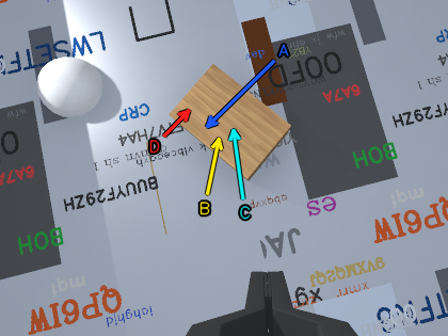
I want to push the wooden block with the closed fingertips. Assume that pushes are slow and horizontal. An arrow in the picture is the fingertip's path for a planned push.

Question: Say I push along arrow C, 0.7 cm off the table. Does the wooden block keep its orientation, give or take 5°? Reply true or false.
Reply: false
